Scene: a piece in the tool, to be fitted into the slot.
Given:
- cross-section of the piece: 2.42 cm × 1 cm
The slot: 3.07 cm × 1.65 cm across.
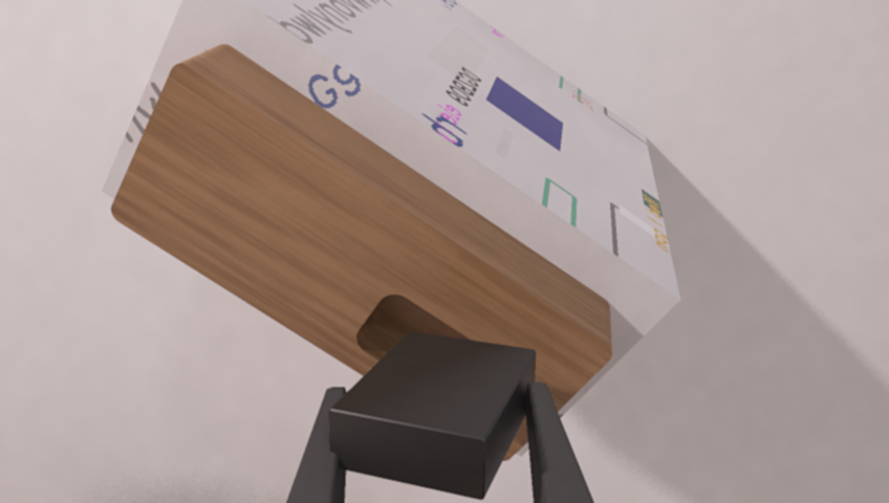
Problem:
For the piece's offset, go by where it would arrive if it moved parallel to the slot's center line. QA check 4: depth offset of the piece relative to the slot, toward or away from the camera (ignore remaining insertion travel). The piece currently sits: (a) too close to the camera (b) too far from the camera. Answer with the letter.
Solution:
a

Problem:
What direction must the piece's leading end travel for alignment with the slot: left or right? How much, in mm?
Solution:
left, 7.2 mm

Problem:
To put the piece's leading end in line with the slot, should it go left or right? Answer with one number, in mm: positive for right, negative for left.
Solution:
-7.2

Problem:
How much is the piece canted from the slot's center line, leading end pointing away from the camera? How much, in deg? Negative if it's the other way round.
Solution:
7

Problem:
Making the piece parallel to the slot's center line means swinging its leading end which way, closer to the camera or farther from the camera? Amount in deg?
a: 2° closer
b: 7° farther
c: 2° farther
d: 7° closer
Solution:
d

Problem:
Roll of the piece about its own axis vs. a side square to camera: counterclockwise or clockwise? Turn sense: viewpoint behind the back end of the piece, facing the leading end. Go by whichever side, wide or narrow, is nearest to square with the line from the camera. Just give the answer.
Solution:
counterclockwise

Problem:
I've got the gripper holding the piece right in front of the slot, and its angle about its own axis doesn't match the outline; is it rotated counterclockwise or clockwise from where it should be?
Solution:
It's rotated 35° counterclockwise from where it should be.

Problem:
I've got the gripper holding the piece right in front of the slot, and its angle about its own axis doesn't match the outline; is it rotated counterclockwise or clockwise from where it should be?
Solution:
It's rotated 35° counterclockwise from where it should be.
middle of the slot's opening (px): (433, 356)
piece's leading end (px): (470, 364)
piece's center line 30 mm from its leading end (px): (406, 450)
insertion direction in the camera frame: [0.17, -0.45, 0.88]
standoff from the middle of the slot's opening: 11.6 mm
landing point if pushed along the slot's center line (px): (478, 330)
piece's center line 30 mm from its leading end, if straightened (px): (440, 485)
